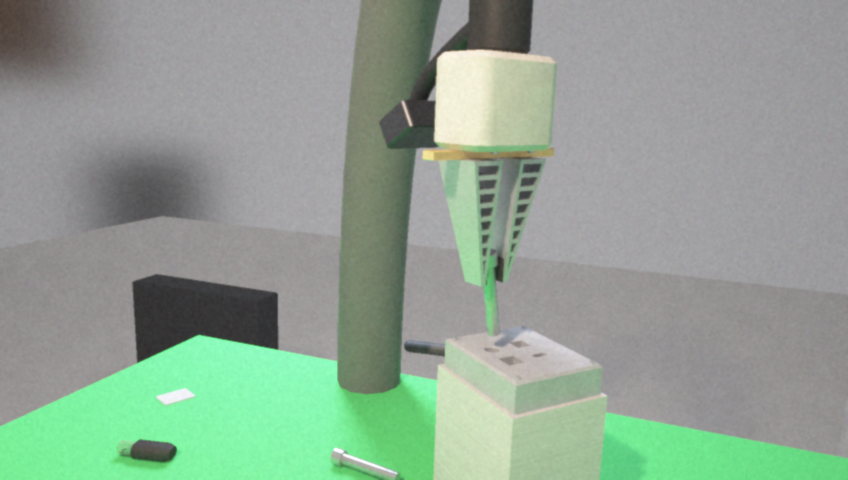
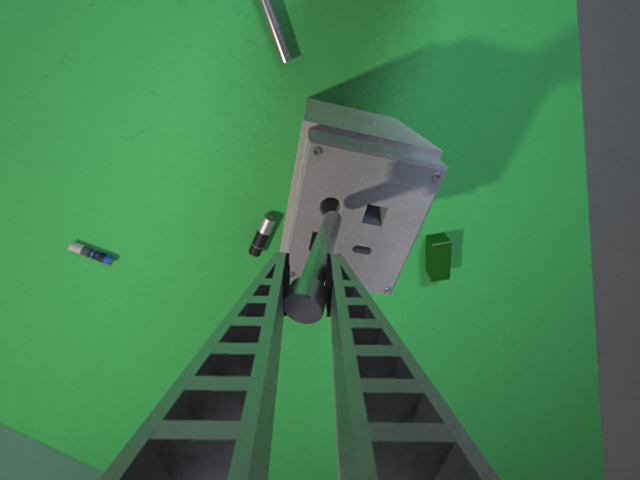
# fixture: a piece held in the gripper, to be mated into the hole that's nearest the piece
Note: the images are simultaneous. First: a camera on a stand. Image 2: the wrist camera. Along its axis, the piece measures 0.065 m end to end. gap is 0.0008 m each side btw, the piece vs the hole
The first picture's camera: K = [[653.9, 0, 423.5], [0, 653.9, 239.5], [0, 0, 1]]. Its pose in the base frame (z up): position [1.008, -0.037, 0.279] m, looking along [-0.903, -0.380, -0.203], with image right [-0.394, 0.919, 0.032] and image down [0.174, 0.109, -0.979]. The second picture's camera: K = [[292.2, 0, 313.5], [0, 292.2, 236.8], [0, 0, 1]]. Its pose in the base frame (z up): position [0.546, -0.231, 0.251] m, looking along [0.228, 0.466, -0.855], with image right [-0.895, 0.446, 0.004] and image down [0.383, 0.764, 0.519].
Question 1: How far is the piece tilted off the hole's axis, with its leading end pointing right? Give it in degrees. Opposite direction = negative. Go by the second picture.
13
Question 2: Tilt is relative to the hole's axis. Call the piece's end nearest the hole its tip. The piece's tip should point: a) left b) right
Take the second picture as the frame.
a
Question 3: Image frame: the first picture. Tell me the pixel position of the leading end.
[494, 333]
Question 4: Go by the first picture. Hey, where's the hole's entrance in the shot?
[492, 349]
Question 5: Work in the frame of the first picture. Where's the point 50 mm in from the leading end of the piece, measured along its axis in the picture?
[488, 270]
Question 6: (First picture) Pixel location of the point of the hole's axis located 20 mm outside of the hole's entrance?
[493, 323]
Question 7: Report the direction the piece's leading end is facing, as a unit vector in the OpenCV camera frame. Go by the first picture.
[0.12, 0.93, 0.36]
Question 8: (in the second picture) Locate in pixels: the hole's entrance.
[331, 207]
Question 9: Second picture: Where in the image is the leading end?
[332, 218]
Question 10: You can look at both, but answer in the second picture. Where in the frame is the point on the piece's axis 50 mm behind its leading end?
[311, 282]
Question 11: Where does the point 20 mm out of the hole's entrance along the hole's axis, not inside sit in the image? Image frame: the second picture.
[333, 224]
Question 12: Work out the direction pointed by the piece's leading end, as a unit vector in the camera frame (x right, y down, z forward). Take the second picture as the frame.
[0.21, -0.53, 0.82]
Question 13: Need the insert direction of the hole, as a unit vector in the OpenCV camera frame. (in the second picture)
[0.00, -0.52, 0.86]
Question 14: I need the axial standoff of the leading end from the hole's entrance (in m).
0.0124 m
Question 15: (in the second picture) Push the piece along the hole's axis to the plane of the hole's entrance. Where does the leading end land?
[331, 208]
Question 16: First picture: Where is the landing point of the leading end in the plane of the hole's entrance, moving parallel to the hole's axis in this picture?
[493, 349]
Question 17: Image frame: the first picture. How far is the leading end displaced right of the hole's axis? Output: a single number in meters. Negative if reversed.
0.0007
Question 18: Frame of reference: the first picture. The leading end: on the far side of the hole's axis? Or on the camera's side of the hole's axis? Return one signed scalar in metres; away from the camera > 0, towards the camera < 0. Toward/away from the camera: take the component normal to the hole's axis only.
-0.0002
